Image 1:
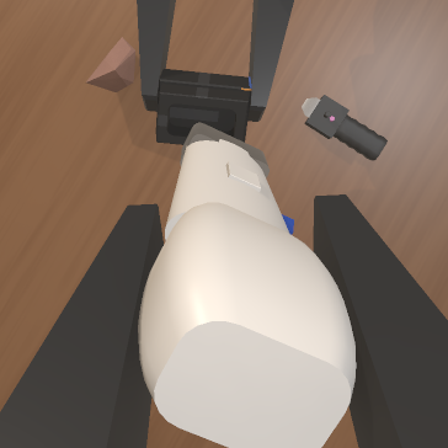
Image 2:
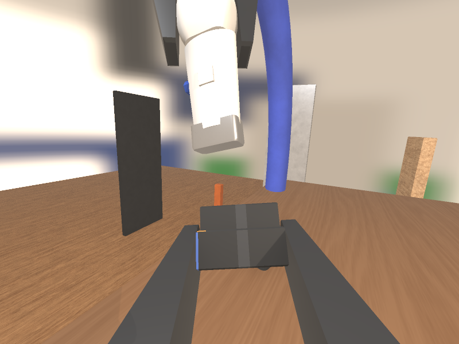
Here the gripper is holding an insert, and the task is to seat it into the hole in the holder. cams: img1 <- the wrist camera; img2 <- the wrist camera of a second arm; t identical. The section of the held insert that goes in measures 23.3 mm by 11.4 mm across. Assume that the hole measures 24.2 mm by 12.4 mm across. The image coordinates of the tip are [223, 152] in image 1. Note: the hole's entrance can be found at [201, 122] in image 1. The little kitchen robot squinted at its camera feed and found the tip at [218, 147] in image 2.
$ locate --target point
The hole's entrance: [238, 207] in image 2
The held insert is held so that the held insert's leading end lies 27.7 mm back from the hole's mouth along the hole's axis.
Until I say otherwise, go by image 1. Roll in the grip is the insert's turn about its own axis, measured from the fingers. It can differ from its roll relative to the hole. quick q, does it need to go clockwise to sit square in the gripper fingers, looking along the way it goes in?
no

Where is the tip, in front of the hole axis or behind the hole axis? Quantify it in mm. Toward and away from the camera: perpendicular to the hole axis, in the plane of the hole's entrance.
In front, 3.1 mm

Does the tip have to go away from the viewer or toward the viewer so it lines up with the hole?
Away

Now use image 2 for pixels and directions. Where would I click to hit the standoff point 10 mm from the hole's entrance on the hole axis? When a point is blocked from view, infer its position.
[237, 185]

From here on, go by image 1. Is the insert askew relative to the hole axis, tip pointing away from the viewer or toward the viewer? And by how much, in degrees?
Away, 7°

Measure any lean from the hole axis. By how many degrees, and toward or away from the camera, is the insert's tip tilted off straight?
7 degrees, away from the camera.

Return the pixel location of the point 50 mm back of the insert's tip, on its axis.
[234, 243]

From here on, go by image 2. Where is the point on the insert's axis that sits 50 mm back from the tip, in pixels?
[210, 51]

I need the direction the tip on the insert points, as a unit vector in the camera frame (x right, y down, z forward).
[0.09, 0.98, -0.15]

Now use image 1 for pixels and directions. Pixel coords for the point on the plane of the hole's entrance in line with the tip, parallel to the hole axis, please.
[223, 116]

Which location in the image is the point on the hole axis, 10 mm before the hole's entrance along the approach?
[199, 134]

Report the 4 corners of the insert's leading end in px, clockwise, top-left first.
[197, 120], [264, 151], [248, 182], [181, 152]

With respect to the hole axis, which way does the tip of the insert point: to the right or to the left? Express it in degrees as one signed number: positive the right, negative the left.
-2

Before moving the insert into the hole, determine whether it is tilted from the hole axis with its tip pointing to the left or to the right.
Left

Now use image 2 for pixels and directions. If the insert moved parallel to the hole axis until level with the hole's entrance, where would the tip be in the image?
[221, 207]

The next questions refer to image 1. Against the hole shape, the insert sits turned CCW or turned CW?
CW

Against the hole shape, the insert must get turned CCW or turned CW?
CCW

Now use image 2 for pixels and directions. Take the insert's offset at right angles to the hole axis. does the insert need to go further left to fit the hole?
no
